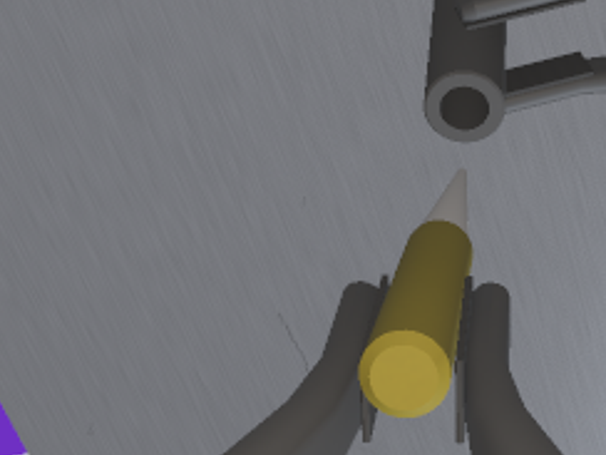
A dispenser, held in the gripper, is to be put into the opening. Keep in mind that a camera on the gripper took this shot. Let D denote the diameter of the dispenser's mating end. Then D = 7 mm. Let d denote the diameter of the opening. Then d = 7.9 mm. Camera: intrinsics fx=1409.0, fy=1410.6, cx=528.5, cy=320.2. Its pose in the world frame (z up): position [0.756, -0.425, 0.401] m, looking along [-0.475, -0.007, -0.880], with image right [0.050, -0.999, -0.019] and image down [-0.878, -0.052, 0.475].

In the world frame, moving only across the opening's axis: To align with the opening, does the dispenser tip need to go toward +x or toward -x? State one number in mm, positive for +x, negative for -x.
3.1

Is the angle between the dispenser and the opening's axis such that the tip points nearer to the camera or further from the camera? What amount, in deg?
further, 22°

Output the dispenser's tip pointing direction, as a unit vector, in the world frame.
[-0.22, 0.00, -0.98]

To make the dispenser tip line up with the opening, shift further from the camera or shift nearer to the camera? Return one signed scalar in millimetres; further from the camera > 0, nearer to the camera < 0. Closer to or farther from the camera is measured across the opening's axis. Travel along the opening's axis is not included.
-3.1

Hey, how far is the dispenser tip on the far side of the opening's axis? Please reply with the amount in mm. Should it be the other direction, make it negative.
3.1

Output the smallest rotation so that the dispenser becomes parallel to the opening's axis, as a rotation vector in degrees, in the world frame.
[2, -23, -1]

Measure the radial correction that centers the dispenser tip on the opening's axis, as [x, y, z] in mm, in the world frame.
[3.1, 0.1, 0.5]
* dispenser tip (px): [462, 172]
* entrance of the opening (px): [464, 108]
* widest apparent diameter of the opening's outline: 50 px
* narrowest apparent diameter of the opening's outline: 43 px
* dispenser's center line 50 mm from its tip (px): [441, 245]
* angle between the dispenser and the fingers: 8°
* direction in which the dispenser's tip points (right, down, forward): [0.00, -0.27, 0.96]
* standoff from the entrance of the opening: 13.9 mm
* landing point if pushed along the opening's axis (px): [464, 125]
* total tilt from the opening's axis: 23°
